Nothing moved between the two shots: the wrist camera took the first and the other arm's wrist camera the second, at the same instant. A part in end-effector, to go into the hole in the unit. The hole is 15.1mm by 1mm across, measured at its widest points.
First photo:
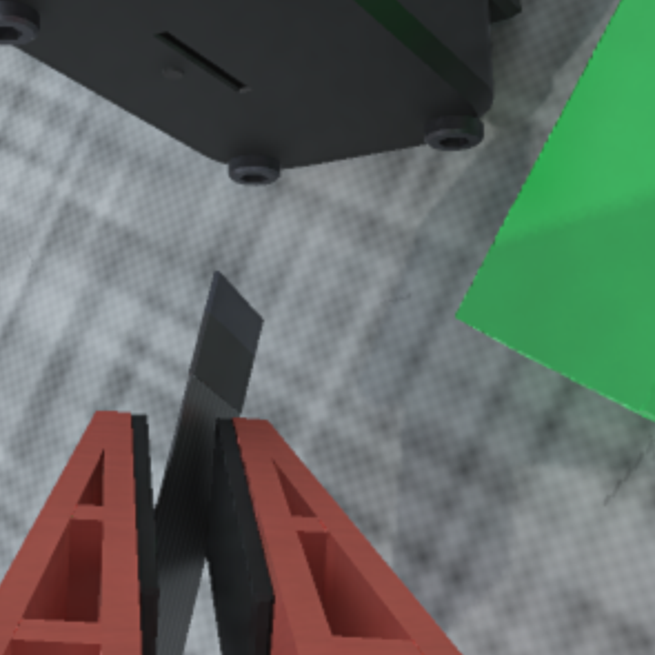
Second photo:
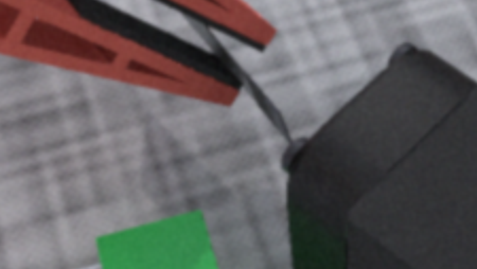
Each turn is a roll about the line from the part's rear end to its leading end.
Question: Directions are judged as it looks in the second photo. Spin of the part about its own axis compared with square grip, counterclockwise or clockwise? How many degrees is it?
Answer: clockwise, 24°

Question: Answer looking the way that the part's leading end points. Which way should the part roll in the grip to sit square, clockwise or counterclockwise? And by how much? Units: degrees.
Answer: clockwise, 24°

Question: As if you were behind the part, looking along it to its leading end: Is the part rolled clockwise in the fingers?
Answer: no
